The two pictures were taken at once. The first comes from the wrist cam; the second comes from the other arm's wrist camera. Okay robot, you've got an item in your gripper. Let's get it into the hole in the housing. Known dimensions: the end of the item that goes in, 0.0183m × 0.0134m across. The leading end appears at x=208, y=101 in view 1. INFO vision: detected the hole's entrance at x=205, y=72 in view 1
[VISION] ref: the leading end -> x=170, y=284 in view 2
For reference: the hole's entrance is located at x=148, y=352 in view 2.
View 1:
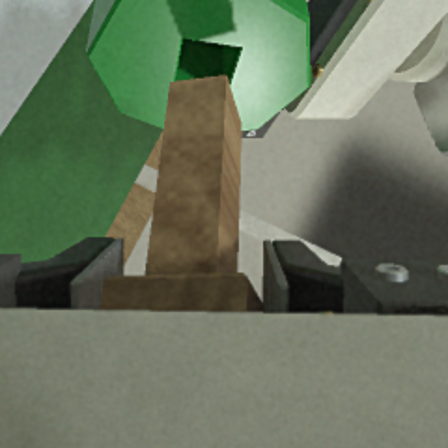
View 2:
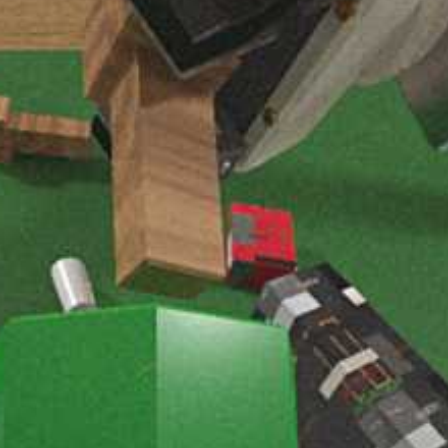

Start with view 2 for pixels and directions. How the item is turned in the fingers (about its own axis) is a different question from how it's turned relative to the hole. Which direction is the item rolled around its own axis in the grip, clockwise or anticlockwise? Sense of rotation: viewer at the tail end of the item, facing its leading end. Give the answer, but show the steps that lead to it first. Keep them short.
Across its leading end, its midline runs from x=135, y=277 to x=203, y=291
Square in the fingers, that would run from x=131, y=280 to x=207, y=288
So it's rolled about 13° anticlockwise
Final answer: anticlockwise
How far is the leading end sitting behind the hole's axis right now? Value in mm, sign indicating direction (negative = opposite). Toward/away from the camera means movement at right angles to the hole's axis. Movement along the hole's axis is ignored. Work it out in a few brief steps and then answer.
View 2: leading end at x=170, y=284, hole at x=148, y=352
View 1: leading end at x=208, y=101, hole at x=205, y=72
Let g be the gap along the axis, d the offset away from view 2's camera, and s the offset to the right in view 2
s ≈ 4.7 mm
In view 2 it looks 13.8 mm out along the axis: 0.97 g - 0.23 d + 0.01 s = 13.8
In view 1 it looks 0.8 mm across the axis (right is positive): -0.97 d + 0.26 s = 0.8
Solving: g = 14.3 mm, d = 0.4 mm
Final answer: +0.4
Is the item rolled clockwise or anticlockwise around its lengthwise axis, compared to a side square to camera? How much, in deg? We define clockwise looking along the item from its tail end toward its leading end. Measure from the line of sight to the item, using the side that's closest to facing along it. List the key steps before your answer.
Across its leading end, its midline runs from x=135, y=277 to x=203, y=291
Square to the camera, that would run from x=131, y=286 to x=210, y=282
So it's rolled about 32° anticlockwise
Final answer: 32 degrees anticlockwise
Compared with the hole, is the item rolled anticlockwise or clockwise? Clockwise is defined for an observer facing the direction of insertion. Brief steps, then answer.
Across its leading end, its midline runs from x=135, y=277 to x=203, y=291
Matched to the hole, that would run from x=130, y=284 to x=210, y=284
So it's rolled about 25° anticlockwise
Final answer: anticlockwise
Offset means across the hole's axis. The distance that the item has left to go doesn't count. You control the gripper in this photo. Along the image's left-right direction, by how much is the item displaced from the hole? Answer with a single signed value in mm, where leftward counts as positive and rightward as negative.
-4.7 mm
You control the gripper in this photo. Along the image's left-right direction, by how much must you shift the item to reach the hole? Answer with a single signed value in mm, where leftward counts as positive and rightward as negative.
+4.7 mm
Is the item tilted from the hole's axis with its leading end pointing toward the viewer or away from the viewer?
toward
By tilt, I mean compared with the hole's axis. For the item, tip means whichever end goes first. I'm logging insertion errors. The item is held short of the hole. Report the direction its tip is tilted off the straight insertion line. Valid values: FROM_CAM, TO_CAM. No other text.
TO_CAM
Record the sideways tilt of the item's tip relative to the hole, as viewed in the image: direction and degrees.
Right, 2°
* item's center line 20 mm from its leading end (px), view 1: x=202, y=171
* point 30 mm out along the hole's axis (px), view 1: x=205, y=165
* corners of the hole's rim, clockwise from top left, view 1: x=182, y=39, x=240, y=48, x=224, y=99, x=173, y=93
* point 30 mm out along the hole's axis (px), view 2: x=147, y=211
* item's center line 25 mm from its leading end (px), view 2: x=165, y=175
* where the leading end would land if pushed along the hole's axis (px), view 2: x=171, y=352
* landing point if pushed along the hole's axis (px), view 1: x=208, y=59
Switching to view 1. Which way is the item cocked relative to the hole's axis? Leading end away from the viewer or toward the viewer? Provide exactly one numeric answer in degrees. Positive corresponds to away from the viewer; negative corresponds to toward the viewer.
-1
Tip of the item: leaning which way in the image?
Right
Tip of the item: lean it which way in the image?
Left
